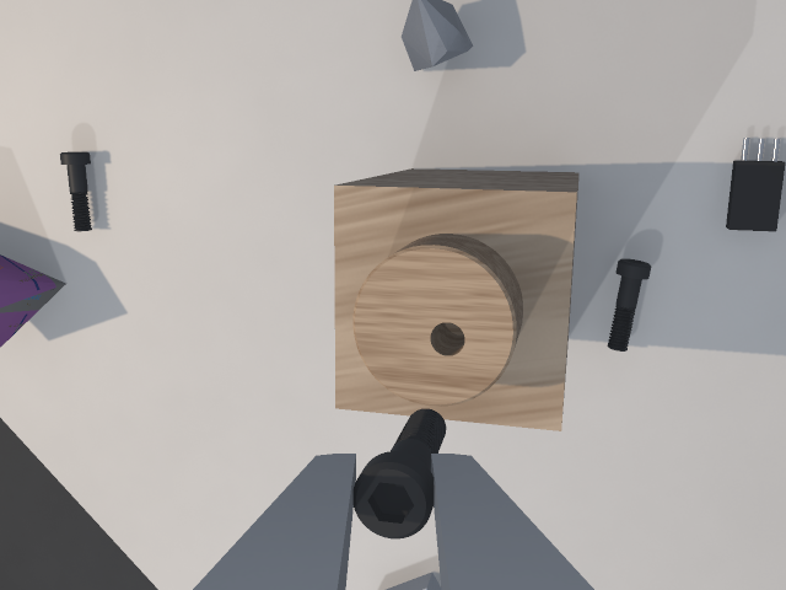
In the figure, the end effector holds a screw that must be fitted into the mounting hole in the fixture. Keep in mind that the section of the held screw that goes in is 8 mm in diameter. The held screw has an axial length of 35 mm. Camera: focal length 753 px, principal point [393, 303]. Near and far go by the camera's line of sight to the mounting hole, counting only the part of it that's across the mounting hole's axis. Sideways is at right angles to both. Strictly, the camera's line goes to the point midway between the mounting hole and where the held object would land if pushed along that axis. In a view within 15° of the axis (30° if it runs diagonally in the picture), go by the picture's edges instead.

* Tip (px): [426, 427]
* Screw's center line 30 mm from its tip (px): [397, 489]
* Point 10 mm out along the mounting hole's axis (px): [440, 350]
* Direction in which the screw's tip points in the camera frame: [0.20, -0.17, 0.97]
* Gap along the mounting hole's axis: 45 mm
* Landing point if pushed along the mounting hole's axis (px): [461, 361]
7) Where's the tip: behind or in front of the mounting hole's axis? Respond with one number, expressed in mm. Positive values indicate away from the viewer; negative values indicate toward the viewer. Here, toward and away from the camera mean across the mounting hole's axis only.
3
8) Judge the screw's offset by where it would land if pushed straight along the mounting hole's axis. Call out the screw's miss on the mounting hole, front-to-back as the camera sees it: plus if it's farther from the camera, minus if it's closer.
+3 mm
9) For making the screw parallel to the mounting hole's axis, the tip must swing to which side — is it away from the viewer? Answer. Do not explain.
No
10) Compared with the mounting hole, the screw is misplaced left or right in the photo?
Right
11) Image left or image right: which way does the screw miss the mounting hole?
Image right
